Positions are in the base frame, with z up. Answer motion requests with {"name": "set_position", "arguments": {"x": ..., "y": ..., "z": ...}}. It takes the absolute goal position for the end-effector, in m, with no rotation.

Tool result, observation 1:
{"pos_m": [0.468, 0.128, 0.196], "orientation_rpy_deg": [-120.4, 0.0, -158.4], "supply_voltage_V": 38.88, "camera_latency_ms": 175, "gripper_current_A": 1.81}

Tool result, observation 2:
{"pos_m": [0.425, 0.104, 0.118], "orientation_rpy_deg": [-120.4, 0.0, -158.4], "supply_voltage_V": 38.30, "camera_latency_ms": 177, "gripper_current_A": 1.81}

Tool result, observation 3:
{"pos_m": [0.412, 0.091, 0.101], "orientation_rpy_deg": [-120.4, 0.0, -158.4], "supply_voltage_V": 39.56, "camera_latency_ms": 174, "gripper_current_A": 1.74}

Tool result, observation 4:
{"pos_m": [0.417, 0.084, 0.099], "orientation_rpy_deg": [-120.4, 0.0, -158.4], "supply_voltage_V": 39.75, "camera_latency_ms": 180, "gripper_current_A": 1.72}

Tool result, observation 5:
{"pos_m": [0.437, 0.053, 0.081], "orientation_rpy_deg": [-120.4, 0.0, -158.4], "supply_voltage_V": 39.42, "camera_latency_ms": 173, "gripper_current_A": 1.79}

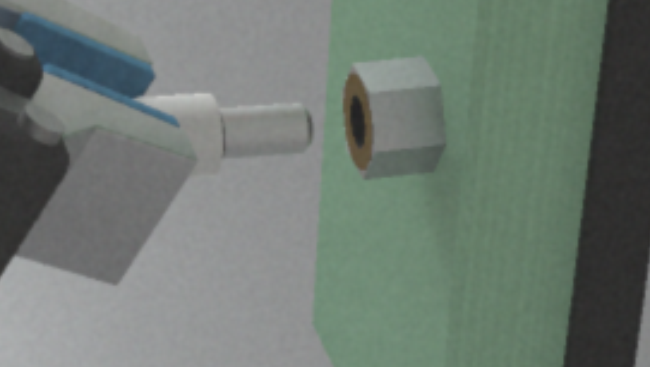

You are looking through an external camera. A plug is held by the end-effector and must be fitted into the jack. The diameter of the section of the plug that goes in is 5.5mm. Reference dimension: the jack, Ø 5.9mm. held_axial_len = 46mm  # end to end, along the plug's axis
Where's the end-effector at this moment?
[0.437, 0.053, 0.081]

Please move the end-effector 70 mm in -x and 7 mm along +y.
{"name": "set_position", "arguments": {"x": 0.367, "y": 0.060, "z": 0.081}}
